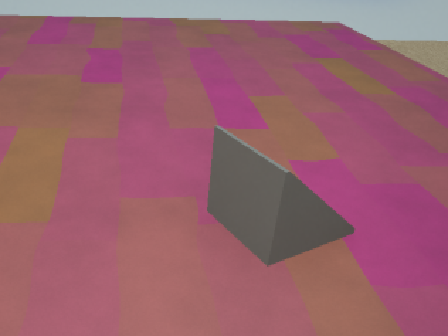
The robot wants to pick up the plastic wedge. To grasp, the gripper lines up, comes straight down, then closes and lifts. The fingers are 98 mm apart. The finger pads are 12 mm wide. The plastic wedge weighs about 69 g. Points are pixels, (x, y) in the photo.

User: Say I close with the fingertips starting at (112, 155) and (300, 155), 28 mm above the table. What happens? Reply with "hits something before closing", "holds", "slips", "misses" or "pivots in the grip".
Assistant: slips
